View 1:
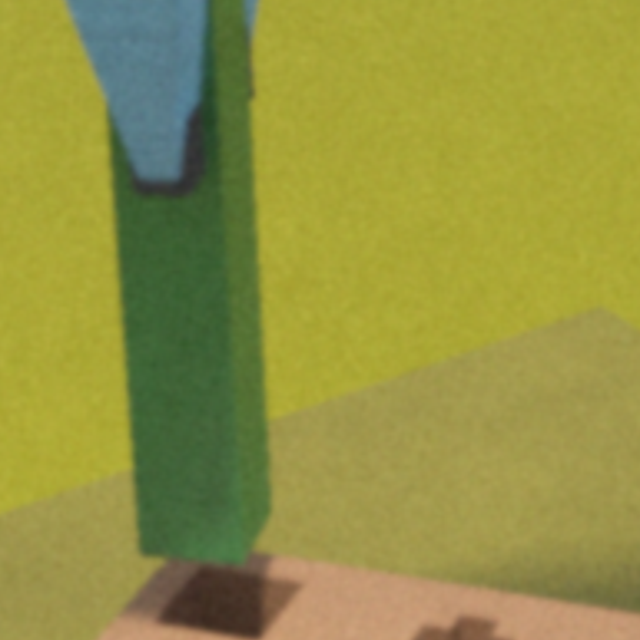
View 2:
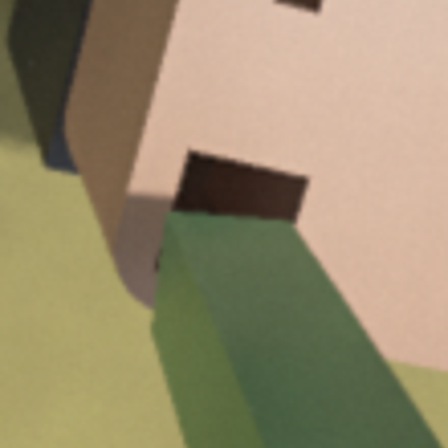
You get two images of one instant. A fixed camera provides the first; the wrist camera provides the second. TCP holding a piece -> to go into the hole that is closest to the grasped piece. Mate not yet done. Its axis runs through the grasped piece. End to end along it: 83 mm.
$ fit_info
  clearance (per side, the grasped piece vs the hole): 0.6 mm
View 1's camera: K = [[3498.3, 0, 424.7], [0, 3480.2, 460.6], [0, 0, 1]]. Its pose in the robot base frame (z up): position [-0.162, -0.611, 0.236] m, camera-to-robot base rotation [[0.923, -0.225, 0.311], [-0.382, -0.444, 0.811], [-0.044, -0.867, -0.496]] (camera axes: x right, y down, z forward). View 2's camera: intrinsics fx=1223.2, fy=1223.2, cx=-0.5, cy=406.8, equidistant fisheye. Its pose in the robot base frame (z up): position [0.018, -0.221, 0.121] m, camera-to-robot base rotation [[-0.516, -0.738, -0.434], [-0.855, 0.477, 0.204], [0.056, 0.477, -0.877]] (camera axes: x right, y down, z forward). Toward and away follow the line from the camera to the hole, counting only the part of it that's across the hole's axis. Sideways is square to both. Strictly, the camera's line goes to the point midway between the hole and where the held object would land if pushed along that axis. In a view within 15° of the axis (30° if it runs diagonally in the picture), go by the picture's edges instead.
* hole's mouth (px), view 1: (229, 602)
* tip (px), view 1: (206, 536)
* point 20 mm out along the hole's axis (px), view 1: (218, 475)
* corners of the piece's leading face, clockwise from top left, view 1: (172, 509), (268, 517), (241, 565), (143, 556)
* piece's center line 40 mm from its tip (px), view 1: (189, 267)
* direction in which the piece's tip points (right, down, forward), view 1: [0.03, 0.89, 0.46]
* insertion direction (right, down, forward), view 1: [0.04, 0.87, 0.50]
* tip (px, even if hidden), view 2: (219, 275)
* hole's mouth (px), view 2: (232, 224)
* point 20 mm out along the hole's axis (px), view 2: (274, 289)
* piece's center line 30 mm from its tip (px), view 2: (276, 395)
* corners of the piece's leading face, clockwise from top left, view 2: (168, 214), (286, 224), (267, 332), (154, 325)
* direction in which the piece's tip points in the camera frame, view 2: [-0.02, -0.47, 0.88]
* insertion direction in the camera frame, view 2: [-0.06, -0.48, 0.88]
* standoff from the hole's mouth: 0.0084 m
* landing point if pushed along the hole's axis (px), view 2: (204, 248)
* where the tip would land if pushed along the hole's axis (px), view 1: (211, 589)

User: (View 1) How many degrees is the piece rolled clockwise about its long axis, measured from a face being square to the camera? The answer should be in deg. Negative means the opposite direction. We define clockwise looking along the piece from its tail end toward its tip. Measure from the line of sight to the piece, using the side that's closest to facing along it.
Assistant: 17

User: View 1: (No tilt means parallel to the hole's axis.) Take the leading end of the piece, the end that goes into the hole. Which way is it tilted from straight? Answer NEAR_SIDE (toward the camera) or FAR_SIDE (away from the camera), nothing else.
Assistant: NEAR_SIDE

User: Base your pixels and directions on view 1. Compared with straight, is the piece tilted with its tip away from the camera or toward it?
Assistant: It's tilted with its tip toward the camera.

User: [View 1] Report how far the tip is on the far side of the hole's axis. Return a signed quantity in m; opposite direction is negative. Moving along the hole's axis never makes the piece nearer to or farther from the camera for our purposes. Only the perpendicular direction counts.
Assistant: 0.0039

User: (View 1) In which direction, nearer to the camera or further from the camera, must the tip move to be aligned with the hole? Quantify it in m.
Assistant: nearer, 0.0039 m

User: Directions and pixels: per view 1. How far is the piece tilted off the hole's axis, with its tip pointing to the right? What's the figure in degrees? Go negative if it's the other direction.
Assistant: -1

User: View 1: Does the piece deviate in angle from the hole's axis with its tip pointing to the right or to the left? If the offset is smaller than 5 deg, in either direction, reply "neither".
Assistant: neither

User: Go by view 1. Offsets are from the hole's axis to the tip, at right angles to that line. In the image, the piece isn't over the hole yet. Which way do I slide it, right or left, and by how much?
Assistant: Right, 2.3 mm

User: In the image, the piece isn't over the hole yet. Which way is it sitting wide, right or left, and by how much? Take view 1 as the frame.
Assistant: Left, 2.3 mm

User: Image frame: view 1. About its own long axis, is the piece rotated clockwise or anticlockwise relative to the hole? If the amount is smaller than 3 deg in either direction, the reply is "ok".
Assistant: anticlockwise

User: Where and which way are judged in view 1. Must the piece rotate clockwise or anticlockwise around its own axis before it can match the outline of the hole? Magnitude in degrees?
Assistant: clockwise, 9 deg

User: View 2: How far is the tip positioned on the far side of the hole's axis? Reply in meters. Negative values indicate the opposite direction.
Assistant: 0.0009
